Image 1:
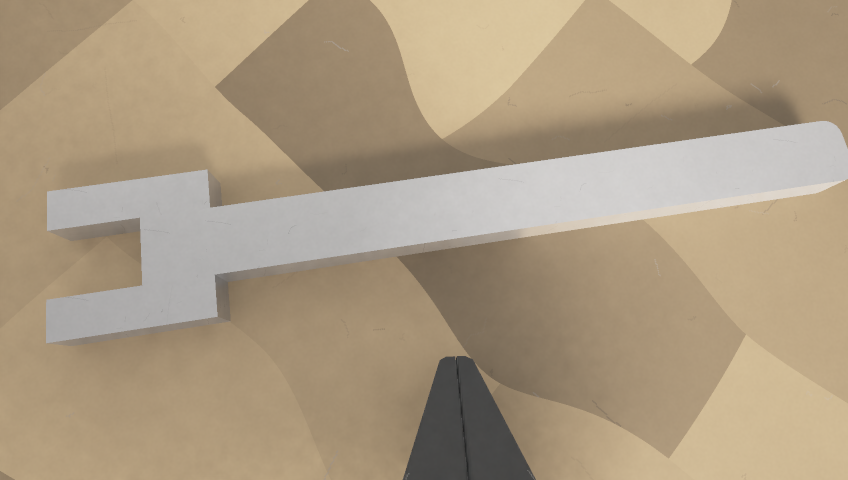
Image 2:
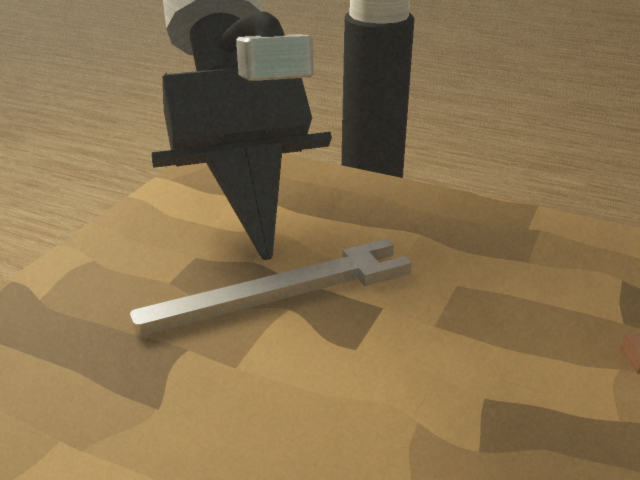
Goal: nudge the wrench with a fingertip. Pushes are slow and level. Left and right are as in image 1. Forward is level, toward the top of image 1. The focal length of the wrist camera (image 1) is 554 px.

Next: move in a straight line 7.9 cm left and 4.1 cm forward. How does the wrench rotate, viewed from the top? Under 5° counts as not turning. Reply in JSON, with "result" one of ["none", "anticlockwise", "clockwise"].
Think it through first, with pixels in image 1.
The push goes from [455, 362] to [106, 178].
In image 1, it goes mostly left.
The center of mass is at [428, 214].
The push's line passes below the center of mass.
Pushing left, below the center of mass, turns it clockwise.
Answer: {"result": "clockwise"}
